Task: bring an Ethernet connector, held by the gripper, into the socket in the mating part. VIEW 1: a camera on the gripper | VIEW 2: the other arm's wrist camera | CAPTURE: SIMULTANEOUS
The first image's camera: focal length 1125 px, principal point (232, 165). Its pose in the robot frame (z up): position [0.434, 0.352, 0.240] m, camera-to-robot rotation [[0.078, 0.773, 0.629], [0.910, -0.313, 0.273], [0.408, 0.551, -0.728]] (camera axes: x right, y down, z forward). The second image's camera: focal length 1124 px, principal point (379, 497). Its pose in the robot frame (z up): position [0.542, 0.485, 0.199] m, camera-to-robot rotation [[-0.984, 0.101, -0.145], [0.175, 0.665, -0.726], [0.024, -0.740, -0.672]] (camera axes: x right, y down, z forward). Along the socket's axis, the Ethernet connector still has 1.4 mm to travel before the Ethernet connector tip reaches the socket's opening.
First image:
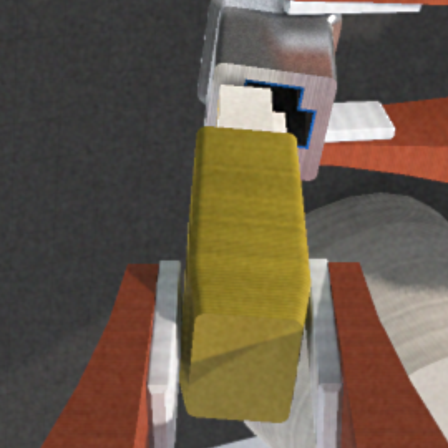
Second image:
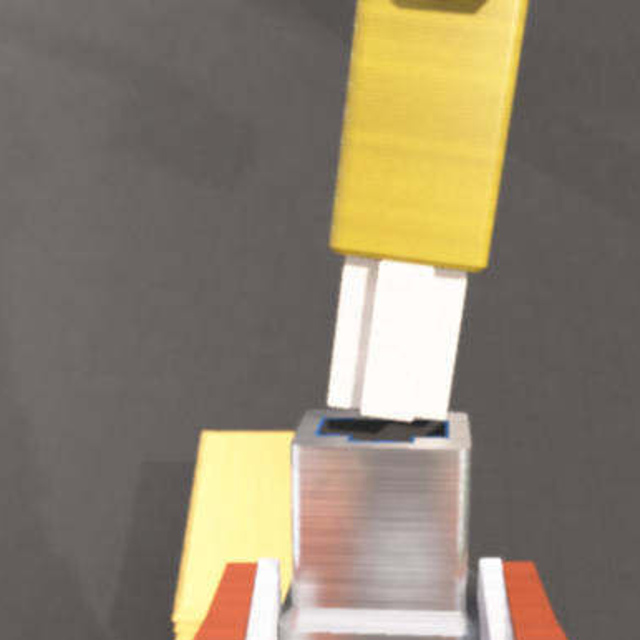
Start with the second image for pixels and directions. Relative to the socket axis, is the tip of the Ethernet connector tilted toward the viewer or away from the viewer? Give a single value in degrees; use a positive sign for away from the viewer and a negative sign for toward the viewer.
1
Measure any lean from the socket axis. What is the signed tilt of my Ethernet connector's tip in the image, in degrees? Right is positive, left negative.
-7°
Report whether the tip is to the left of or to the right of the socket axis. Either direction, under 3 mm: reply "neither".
neither
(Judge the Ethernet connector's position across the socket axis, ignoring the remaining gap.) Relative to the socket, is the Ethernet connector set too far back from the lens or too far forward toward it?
Too far back from the lens, 3 mm.
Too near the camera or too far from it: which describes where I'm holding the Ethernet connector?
Too far from it.
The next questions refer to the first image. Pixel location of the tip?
(241, 125)
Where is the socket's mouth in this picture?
(267, 123)
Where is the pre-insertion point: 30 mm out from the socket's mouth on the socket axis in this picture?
(265, 270)
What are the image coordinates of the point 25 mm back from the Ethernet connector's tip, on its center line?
(242, 224)
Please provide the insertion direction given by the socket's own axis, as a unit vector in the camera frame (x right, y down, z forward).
[0.03, -0.58, 0.81]
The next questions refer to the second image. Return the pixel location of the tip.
(386, 407)
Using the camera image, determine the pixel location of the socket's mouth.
(383, 427)
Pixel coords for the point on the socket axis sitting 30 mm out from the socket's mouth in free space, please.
(387, 106)
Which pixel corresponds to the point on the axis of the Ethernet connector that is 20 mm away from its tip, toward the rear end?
(413, 205)
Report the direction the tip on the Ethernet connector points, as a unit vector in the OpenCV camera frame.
[-0.13, 0.95, 0.29]
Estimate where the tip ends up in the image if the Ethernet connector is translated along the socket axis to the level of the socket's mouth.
(385, 420)
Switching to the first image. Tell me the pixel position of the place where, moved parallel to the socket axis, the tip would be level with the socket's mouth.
(241, 119)
